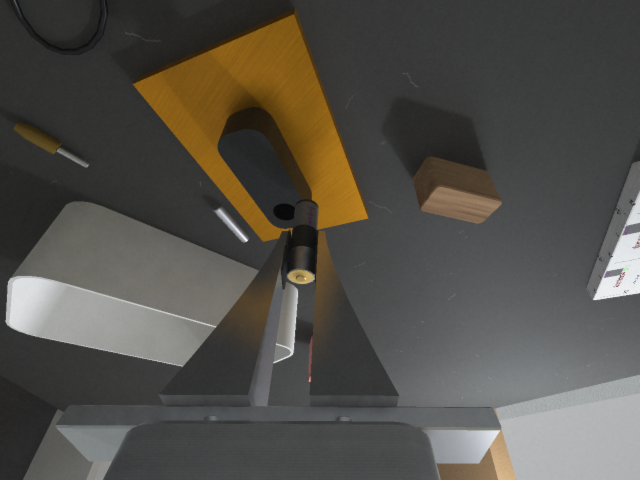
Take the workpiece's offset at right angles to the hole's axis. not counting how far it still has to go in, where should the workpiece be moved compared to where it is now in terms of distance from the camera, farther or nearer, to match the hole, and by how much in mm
farther, 16.5 mm
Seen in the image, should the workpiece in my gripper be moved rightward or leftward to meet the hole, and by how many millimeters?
Leftward, 13.4 mm
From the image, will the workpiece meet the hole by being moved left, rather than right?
Yes
